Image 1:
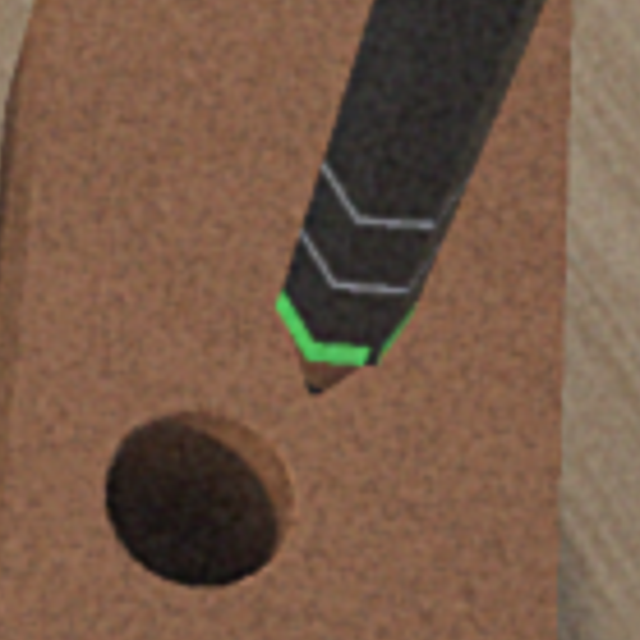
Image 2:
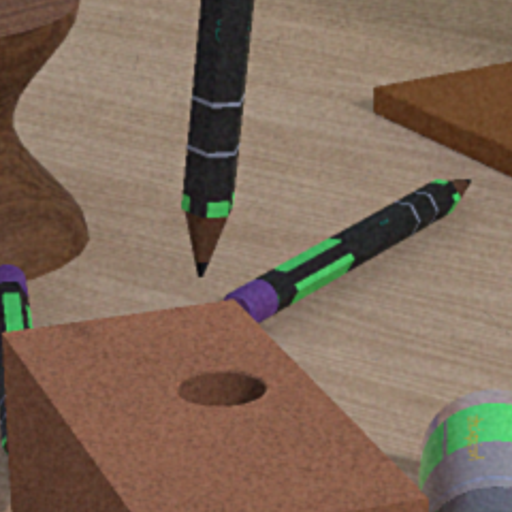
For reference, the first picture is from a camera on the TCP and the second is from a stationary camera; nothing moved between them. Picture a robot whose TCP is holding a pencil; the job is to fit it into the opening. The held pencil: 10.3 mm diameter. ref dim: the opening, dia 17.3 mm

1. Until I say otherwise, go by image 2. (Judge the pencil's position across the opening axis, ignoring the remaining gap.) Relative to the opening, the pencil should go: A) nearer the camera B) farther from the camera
B
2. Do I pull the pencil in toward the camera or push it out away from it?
Push it out away from the camera, 4 mm.
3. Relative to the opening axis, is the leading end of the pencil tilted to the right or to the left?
left
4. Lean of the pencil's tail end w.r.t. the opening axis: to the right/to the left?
right
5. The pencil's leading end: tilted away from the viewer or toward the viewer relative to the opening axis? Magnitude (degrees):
5° away
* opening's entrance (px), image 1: (200, 497)
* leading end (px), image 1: (314, 390)
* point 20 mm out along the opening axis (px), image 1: (244, 433)
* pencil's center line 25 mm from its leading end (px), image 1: (367, 248)
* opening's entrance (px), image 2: (221, 387)
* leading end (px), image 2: (200, 276)
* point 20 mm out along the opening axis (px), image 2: (218, 291)
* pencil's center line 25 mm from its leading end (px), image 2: (212, 155)
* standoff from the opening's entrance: 25 mm
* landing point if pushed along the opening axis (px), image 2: (203, 396)
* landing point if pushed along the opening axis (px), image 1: (252, 473)
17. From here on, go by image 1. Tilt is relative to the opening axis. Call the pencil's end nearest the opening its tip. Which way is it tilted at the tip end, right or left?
right
